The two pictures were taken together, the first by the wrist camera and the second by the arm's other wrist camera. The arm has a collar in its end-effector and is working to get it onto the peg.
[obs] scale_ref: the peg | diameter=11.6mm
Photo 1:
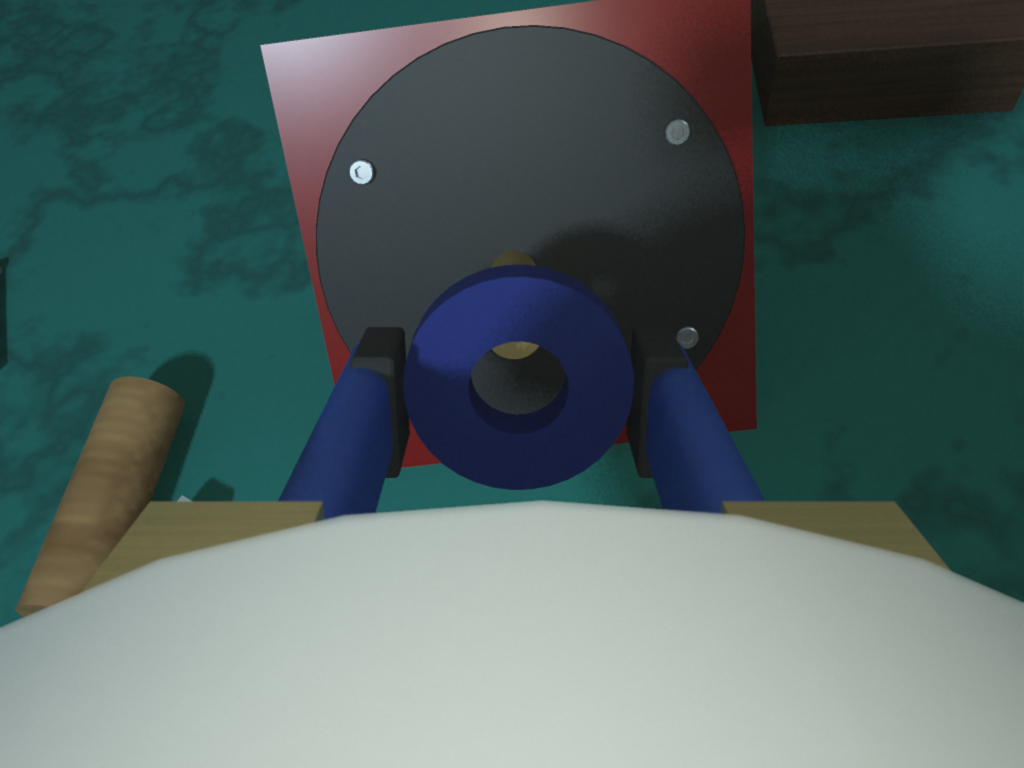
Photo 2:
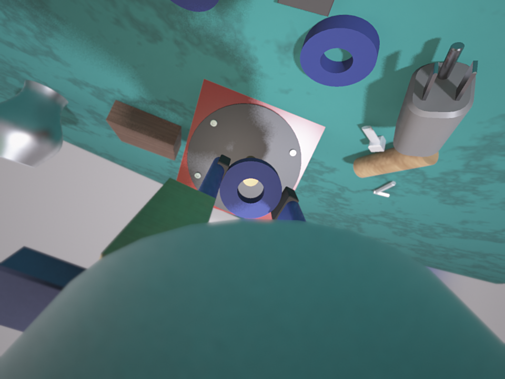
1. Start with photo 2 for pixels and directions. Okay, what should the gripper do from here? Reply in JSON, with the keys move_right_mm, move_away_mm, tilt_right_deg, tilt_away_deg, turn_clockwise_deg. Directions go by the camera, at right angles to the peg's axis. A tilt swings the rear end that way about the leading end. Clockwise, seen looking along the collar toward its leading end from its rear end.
{"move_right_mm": 0.1, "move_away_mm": 1.4, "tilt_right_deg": 0, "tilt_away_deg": 0, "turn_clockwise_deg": 0}
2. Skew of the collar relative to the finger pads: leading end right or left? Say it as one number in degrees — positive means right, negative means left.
0
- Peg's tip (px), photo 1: (514, 331)
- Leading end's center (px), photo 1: (518, 370)
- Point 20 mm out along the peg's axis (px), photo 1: (514, 368)
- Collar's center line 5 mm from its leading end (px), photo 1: (518, 381)
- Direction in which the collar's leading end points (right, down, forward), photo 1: [0.00, -0.38, 0.92]
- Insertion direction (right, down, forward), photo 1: [0.00, -0.38, 0.92]
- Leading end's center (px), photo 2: (250, 186)
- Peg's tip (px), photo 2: (250, 178)
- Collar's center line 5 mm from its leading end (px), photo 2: (250, 189)
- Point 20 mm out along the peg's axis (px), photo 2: (250, 189)
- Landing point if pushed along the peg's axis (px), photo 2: (250, 176)
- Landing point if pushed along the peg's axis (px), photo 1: (517, 337)
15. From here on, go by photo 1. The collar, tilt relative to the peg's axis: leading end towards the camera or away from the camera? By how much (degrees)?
0°
